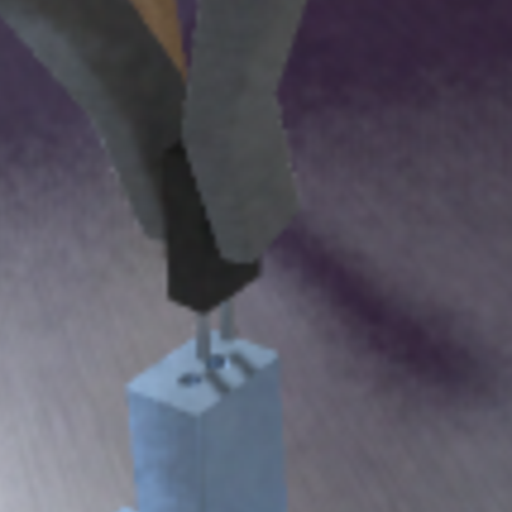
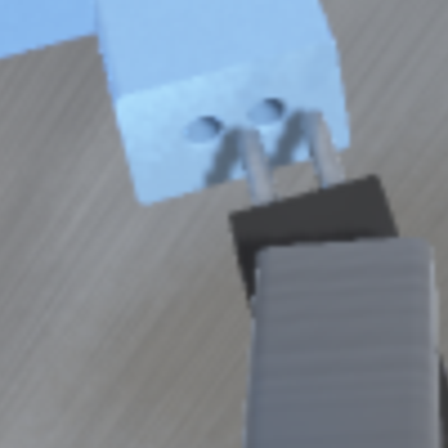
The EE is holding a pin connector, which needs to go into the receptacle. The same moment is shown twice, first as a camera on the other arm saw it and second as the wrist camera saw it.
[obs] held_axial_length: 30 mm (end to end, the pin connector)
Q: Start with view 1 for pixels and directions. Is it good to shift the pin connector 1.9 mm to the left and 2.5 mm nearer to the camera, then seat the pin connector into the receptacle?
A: No. Swing the pin connector's rear end 2.0 degrees to the left and 2.9 degrees further from the camera, pivoting on its tip. Then make that move, and slide it straight in.
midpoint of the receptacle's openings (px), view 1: (203, 370)
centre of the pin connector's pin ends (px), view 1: (215, 347)
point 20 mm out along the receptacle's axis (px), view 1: (192, 231)
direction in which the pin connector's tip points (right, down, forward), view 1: [0.02, 0.90, 0.44]
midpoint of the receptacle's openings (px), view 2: (235, 123)
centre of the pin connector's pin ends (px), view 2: (279, 126)
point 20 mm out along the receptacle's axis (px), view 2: (299, 331)
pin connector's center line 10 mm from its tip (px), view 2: (311, 231)
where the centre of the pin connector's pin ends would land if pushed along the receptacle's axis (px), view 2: (274, 111)
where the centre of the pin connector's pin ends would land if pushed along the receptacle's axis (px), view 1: (216, 358)
